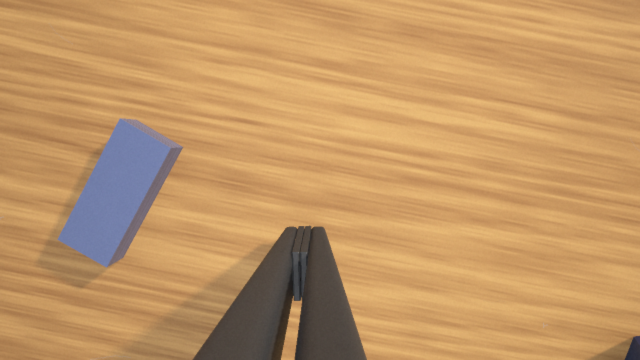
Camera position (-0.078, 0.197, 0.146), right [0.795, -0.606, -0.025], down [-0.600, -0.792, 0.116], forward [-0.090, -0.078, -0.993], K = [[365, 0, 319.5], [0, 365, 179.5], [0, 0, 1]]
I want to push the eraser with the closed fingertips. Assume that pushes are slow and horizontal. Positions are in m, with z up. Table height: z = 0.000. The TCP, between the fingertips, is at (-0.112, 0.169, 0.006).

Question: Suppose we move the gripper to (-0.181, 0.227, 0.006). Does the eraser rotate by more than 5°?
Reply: Yes

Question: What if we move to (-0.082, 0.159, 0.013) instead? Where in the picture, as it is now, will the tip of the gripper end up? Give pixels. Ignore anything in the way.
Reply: (384, 226)

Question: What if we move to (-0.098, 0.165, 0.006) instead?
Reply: (339, 235)
